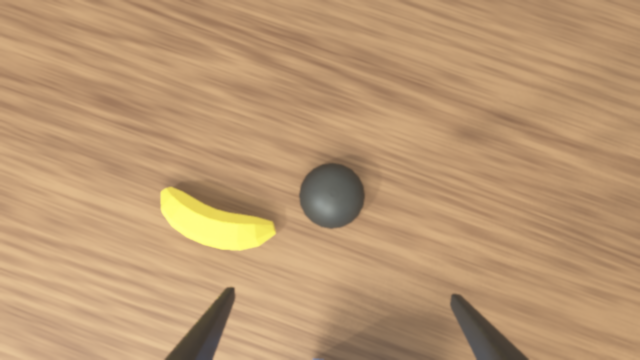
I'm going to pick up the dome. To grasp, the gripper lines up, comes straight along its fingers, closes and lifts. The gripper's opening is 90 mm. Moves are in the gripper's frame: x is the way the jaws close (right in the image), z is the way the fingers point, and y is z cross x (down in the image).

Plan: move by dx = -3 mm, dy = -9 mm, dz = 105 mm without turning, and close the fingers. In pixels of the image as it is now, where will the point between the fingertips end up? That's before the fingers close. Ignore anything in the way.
[331, 199]

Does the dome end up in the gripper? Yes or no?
No

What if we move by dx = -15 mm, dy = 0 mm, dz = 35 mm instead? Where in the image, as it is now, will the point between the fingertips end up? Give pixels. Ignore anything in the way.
[309, 256]

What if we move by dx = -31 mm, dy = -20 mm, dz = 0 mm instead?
[268, 250]
